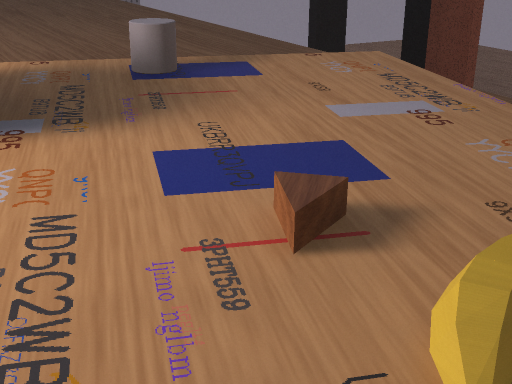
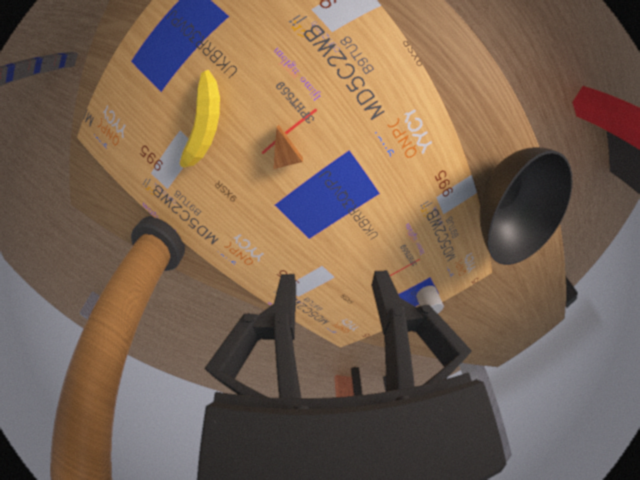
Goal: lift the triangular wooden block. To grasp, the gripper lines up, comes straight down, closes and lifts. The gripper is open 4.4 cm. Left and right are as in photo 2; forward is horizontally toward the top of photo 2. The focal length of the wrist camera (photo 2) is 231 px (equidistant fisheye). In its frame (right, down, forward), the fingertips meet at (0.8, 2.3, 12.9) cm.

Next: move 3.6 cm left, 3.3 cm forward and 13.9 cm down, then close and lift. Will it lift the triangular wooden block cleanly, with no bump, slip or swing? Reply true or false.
true

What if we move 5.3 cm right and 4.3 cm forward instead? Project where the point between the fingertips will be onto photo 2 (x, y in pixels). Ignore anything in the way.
(441, 215)

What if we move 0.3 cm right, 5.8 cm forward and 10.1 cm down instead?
(329, 134)

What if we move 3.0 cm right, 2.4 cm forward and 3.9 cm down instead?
(376, 208)

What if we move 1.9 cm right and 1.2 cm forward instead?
(369, 263)

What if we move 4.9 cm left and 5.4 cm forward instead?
(228, 198)

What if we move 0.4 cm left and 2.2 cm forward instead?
(328, 250)

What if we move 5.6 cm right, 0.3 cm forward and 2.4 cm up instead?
(439, 302)

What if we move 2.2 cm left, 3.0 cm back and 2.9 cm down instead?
(300, 278)
